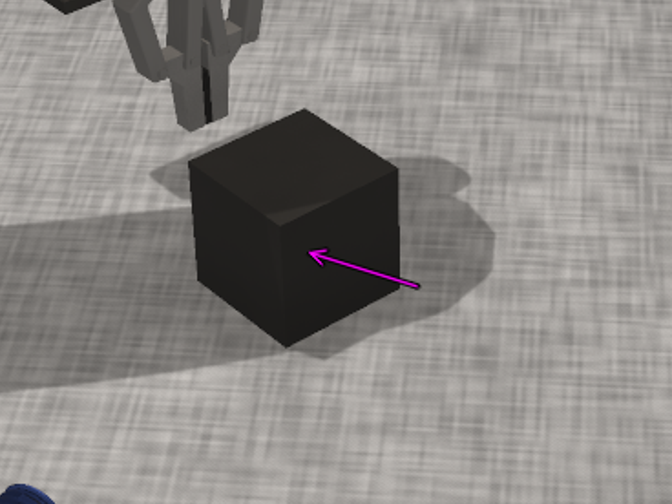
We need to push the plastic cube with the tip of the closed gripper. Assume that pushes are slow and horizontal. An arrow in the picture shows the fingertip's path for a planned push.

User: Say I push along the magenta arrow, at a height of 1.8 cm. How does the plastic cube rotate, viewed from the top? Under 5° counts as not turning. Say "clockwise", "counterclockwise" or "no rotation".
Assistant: no rotation
